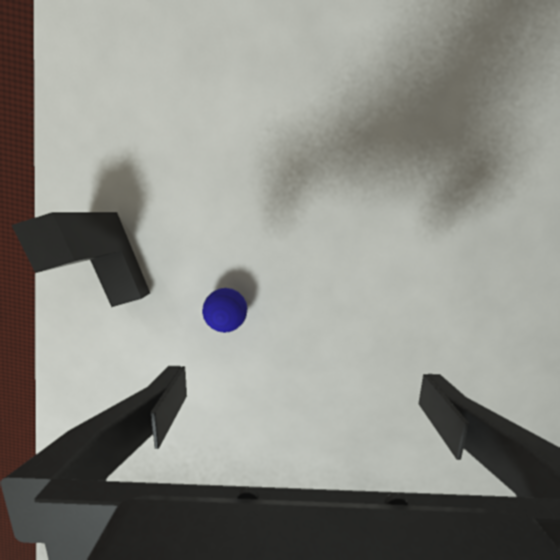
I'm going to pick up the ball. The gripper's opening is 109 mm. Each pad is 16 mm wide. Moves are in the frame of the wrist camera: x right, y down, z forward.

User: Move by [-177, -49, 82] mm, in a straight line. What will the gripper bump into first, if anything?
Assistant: Nothing

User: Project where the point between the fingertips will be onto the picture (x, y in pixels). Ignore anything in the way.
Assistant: [61, 280]

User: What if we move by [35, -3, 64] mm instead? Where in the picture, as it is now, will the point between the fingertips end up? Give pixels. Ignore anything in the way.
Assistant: [345, 345]

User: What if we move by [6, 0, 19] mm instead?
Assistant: [310, 371]

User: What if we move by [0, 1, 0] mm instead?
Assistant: [302, 386]

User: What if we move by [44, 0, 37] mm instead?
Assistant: [371, 361]
